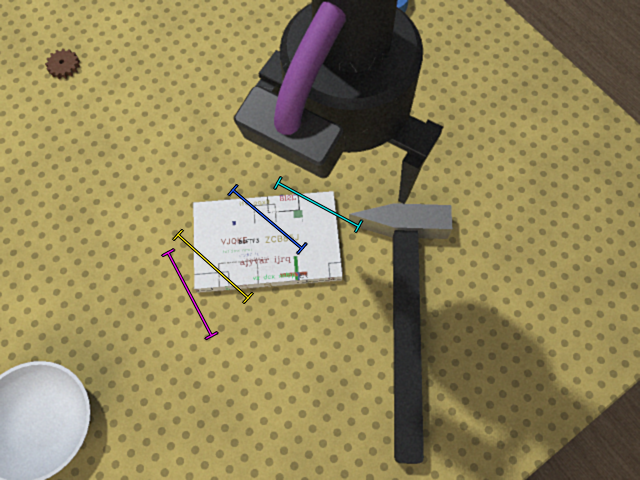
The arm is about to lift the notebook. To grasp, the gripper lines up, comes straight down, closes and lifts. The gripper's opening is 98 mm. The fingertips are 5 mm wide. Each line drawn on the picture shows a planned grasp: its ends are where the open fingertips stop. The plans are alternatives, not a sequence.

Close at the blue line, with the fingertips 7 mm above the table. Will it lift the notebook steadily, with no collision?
No.

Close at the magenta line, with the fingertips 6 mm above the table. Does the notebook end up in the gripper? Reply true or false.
false
